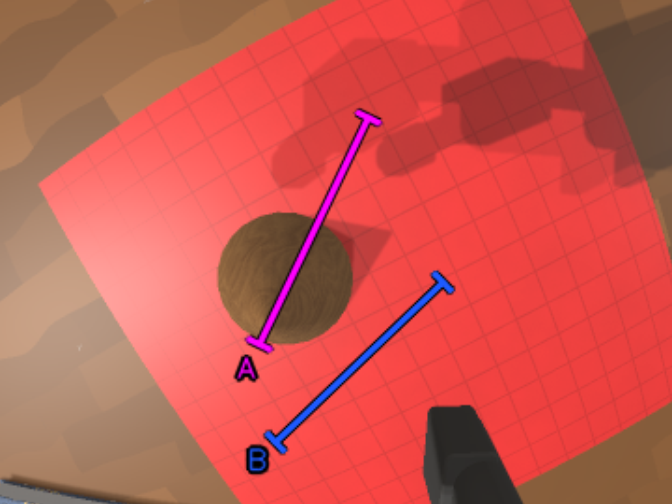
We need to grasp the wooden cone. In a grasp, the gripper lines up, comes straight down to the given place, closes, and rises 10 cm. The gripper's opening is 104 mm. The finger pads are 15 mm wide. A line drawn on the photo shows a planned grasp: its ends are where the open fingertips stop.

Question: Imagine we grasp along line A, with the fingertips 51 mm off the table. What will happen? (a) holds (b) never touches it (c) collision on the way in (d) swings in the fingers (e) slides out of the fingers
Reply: a
